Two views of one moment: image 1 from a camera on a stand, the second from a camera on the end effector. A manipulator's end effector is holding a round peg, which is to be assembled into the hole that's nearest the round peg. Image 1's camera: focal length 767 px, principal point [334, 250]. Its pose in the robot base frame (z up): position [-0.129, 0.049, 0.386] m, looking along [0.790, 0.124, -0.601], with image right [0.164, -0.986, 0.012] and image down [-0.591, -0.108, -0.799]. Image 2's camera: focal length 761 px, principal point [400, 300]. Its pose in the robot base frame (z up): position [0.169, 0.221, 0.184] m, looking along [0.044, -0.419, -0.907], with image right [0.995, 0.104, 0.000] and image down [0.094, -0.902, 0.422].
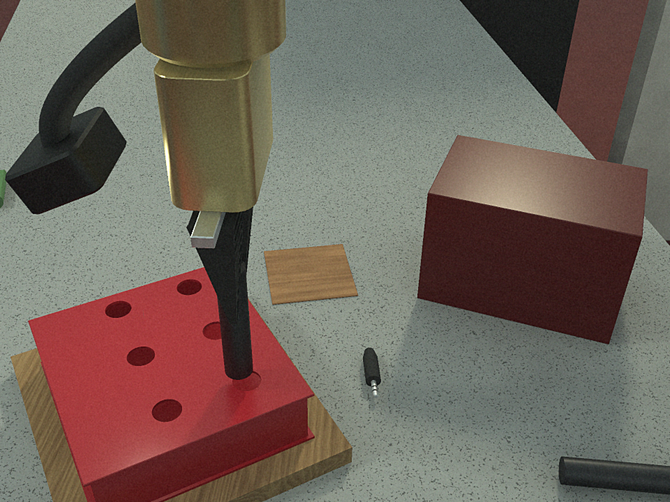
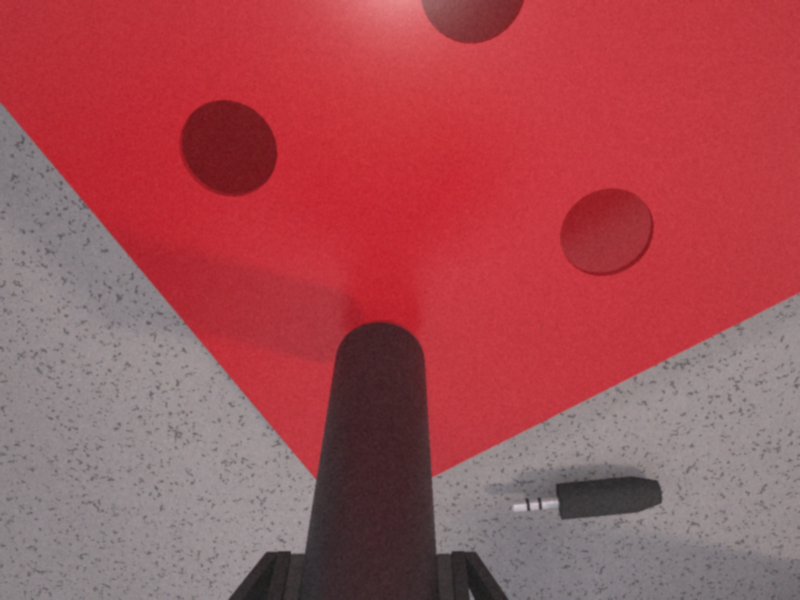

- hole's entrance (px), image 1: [246, 380]
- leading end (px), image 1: [239, 369]
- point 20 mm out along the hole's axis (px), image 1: [244, 356]
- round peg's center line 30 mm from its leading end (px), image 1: [235, 331]
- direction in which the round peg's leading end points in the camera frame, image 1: [-0.01, 0.80, 0.60]
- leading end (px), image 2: [380, 362]
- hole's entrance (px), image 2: [380, 358]
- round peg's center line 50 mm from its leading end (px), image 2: [370, 563]
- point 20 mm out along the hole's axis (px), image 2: [378, 415]
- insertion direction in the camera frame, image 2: [0.00, -0.42, 0.91]
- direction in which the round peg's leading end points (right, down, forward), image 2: [0.00, -0.42, 0.91]
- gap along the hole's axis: 8.7 mm
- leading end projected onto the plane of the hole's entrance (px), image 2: [381, 339]
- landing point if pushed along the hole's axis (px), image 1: [239, 380]
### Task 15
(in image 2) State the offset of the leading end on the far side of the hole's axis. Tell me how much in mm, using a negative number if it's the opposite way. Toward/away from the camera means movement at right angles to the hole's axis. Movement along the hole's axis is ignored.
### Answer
-4.1
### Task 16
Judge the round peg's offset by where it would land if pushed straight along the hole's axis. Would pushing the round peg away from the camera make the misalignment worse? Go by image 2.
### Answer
No
